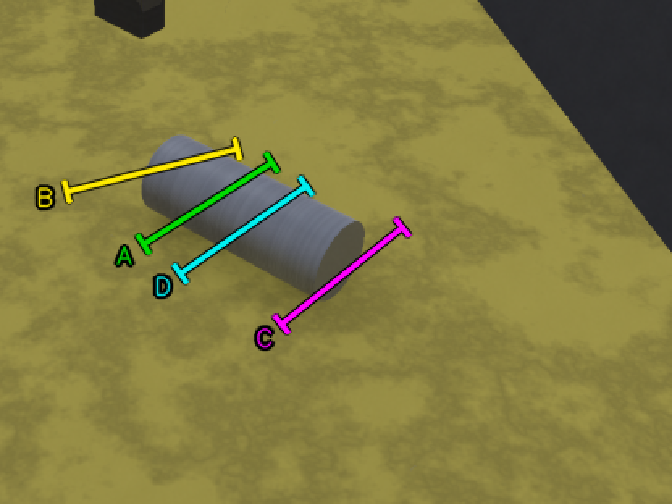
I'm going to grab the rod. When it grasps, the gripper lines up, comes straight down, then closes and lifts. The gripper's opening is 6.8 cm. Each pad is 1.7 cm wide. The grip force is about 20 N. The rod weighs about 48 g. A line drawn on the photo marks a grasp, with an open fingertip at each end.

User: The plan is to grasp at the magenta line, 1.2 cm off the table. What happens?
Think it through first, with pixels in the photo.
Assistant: Open fingertips: (281, 324) and (402, 227)
Way in: clear.
The fingers overlap it by 1.8 cm from their tips.
Width at the pads: 2.9 cm
Once gripped, the pads press on it head-on.
Weight: about 48 g
Center of mass: (250, 215), 3.7 cm horizontally from the middle of where it's gripped
The pads can hold that.
Answer: It's held firmly, and lifts cleanly.
